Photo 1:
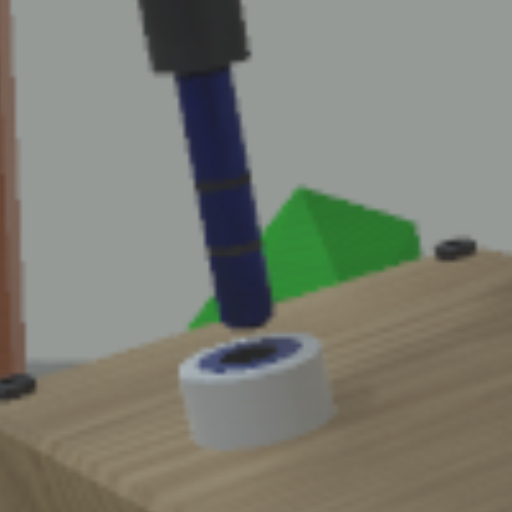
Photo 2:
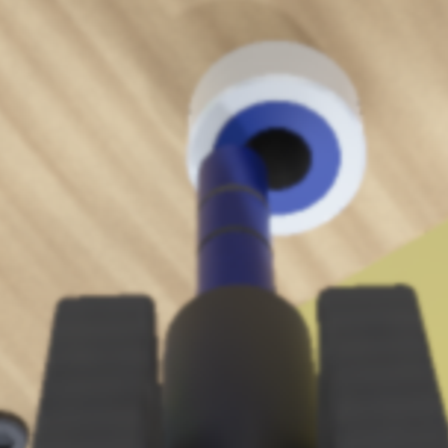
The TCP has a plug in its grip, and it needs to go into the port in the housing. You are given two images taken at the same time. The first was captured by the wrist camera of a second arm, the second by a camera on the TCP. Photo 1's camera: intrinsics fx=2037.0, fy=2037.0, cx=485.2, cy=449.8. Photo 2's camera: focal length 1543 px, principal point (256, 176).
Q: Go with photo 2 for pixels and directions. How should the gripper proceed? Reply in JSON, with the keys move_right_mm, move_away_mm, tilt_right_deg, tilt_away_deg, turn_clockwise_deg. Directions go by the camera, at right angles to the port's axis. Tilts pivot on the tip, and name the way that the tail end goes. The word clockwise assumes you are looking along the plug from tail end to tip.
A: {"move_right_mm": 4.1, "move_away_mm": -0.1, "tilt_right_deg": -1, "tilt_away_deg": 2, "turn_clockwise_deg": 0}
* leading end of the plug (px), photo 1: (249, 324)
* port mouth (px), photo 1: (249, 355)
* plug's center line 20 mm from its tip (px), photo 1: (217, 153)
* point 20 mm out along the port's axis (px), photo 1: (212, 182)
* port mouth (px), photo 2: (276, 159)
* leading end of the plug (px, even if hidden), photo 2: (231, 172)
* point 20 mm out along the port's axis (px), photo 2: (281, 271)
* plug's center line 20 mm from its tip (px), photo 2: (235, 281)
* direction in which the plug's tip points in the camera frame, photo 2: [-0.03, -0.43, 0.90]
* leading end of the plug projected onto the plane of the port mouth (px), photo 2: (231, 160)
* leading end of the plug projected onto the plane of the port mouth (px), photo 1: (253, 344)
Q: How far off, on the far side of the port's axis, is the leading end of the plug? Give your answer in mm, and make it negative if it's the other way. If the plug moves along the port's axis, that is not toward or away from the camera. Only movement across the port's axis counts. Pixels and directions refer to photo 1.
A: +4.1
